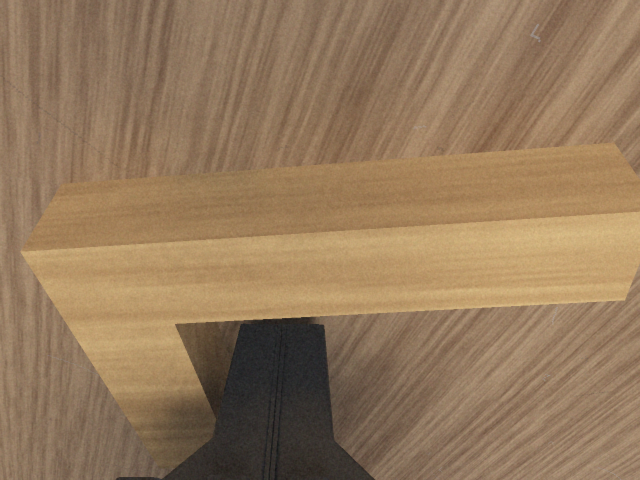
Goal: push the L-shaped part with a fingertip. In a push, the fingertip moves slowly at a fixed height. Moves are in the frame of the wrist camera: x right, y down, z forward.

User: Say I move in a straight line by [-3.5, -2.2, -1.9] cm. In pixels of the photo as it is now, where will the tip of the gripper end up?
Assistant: [90, 262]

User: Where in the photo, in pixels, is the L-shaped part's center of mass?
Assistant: [265, 295]

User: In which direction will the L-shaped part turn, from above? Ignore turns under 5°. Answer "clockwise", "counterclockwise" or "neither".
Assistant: clockwise
